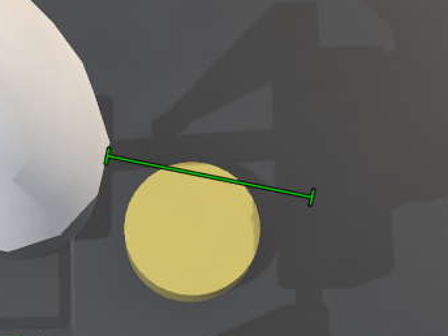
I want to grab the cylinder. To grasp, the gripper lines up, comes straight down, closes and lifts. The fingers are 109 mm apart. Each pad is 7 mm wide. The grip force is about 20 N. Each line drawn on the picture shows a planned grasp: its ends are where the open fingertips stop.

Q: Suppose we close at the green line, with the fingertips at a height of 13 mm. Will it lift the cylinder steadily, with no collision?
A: No.
